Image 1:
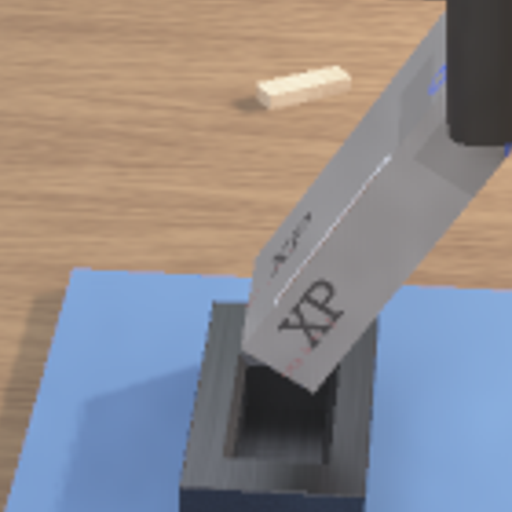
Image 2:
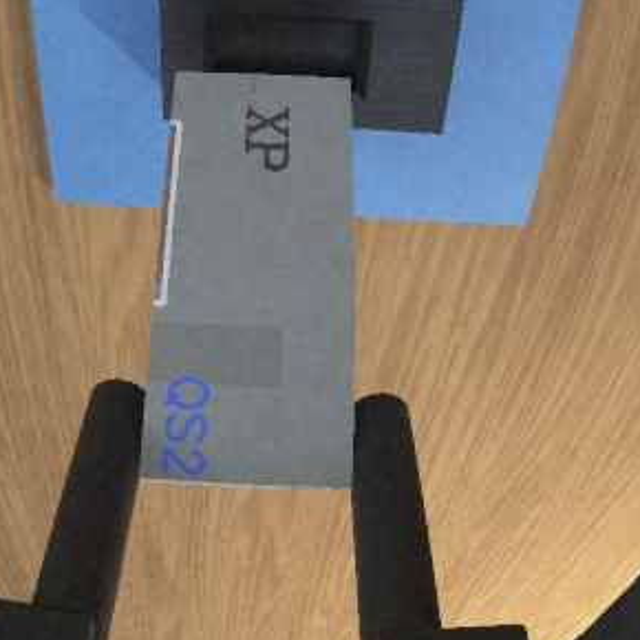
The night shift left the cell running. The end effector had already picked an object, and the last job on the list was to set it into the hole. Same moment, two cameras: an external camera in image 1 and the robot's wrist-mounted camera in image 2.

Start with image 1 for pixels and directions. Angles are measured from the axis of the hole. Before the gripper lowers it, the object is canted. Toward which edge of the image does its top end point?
Right
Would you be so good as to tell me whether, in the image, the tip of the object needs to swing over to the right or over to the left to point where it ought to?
It needs to swing 32° over to the right.
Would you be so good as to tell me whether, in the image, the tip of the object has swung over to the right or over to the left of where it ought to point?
It has swung 32° over to the left.
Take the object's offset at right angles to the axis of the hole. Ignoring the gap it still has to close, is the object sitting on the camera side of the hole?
Yes
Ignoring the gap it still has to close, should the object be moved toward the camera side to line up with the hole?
No
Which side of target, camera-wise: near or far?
Near.
